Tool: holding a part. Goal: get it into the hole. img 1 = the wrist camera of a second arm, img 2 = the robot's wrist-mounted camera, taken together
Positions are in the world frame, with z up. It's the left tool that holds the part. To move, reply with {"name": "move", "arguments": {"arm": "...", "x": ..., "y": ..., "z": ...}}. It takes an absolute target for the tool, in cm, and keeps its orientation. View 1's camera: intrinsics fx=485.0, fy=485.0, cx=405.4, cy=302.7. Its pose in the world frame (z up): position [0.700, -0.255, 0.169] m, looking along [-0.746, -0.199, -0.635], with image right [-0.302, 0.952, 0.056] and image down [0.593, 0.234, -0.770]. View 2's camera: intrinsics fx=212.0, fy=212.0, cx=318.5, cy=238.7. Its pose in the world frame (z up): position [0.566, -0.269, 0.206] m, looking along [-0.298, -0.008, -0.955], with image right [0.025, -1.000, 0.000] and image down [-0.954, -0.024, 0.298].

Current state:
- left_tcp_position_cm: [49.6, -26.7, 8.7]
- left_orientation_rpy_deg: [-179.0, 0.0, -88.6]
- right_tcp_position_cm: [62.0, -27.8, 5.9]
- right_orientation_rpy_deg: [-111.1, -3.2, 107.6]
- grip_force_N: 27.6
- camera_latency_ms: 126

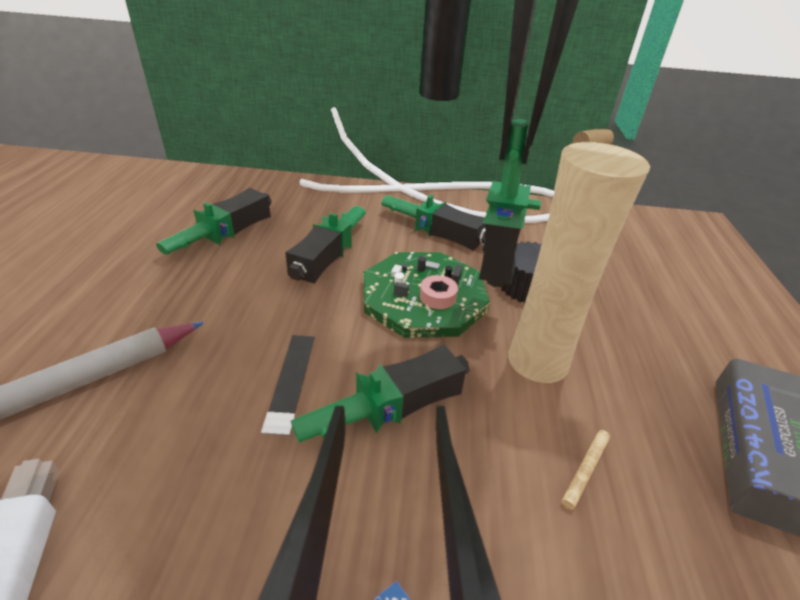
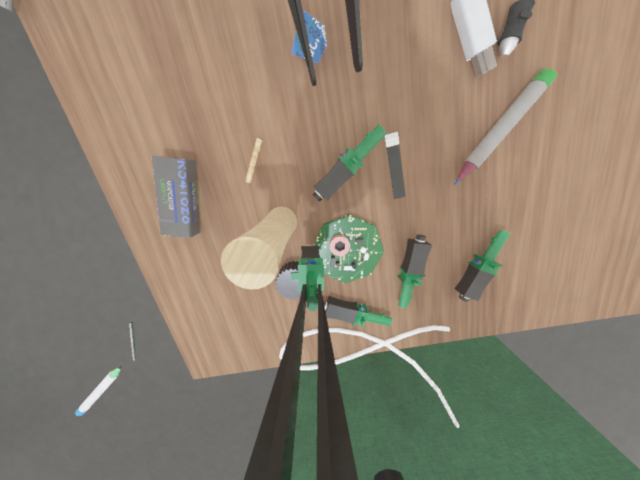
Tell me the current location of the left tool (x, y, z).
[49.6, -26.7, 8.7]
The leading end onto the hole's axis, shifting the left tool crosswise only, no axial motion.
{"name": "move", "arguments": {"arm": "left", "x": 50.0, "y": -29.5, "z": 8.7}}
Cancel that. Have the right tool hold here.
{"name": "move", "arguments": {"arm": "right", "x": 62.0, "y": -27.8, "z": 5.9}}
